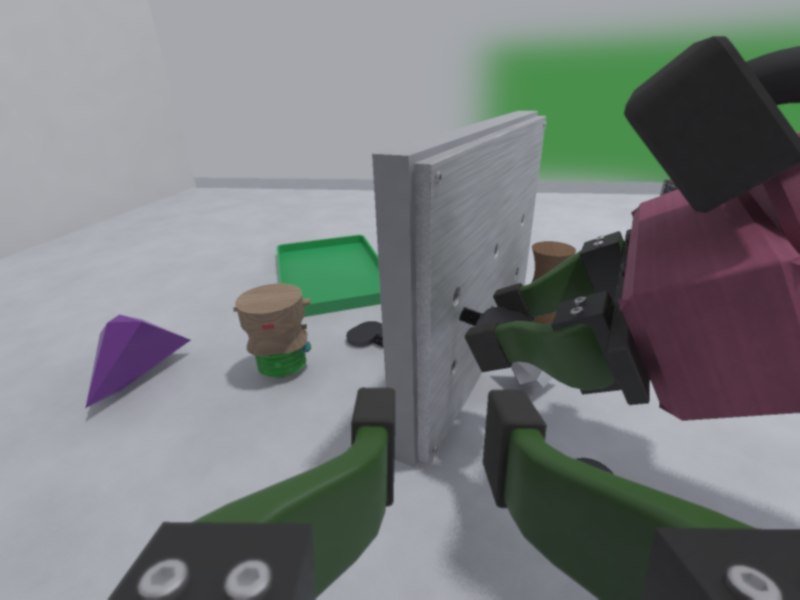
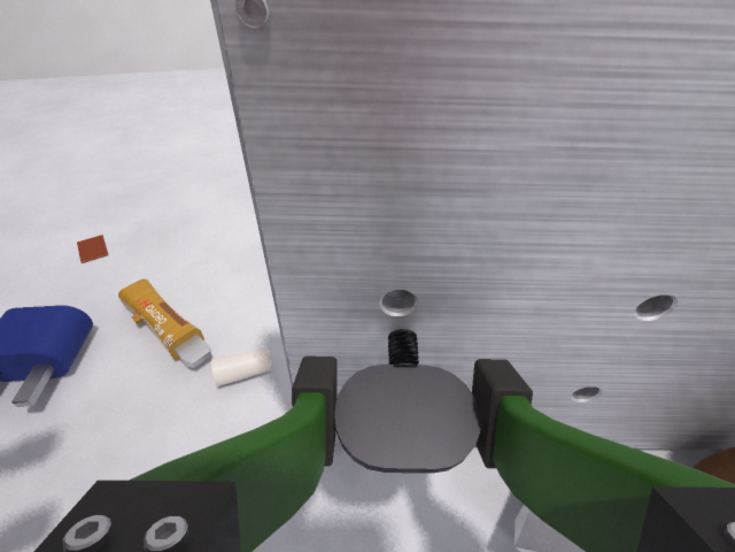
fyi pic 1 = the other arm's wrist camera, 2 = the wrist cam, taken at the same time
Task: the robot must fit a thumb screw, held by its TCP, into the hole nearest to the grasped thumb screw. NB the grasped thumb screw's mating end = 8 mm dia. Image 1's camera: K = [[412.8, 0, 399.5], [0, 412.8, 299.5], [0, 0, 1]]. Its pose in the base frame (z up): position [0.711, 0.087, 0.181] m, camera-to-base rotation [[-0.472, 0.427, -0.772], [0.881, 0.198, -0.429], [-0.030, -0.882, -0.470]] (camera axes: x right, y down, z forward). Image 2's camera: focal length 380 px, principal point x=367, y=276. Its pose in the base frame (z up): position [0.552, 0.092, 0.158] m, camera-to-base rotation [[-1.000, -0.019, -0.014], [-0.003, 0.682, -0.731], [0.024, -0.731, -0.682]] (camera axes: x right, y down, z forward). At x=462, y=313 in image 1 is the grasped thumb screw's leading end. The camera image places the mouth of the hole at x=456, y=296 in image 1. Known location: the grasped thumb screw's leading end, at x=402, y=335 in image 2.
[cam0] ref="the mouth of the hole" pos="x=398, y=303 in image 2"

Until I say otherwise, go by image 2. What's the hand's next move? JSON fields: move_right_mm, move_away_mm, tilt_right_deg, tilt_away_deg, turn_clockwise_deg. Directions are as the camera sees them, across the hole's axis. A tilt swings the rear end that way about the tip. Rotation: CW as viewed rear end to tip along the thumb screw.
{"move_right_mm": -0.3, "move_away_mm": -10.0, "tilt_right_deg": 2, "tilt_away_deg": -9, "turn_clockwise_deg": 0}
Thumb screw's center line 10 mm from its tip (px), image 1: x=481, y=320
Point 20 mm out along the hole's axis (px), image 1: x=497, y=304
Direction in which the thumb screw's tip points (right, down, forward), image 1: [-0.87, -0.34, 0.36]
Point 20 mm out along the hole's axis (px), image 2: x=404, y=371
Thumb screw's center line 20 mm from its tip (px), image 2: x=406, y=410
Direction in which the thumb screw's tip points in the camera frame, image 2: [0.01, -0.79, 0.62]
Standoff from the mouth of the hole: 2.5 mm
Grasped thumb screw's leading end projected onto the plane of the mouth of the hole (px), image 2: x=401, y=328
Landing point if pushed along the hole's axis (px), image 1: x=457, y=312
